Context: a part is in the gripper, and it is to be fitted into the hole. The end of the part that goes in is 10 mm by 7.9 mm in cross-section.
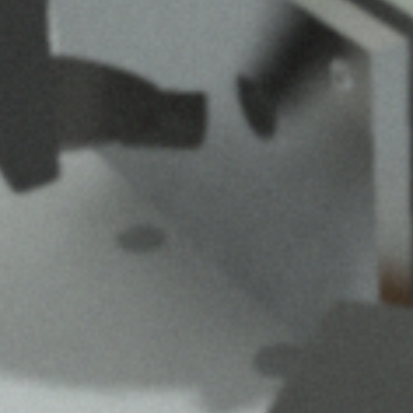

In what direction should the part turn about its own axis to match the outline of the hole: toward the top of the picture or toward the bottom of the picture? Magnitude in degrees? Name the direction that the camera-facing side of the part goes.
31.4° down

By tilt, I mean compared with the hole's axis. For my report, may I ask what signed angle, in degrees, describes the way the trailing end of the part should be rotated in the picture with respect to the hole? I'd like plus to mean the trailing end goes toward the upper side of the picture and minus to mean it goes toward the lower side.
-21.1°

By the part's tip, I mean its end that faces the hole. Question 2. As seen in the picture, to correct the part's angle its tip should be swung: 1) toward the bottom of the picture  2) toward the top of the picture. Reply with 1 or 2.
2

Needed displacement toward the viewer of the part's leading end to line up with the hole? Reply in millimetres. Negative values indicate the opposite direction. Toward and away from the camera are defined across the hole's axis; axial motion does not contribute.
9.8

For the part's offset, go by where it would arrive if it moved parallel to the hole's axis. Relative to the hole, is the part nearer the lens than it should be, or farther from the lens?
Farther

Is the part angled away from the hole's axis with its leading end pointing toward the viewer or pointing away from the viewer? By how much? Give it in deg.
3.2° toward

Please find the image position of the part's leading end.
(198, 115)

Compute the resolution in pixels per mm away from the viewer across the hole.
3.1

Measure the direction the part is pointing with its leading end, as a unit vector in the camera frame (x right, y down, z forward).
[0.91, 0.04, 0.42]

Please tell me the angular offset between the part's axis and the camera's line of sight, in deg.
71.6

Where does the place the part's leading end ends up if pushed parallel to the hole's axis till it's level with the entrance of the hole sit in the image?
(225, 106)

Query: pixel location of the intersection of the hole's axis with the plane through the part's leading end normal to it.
(227, 114)
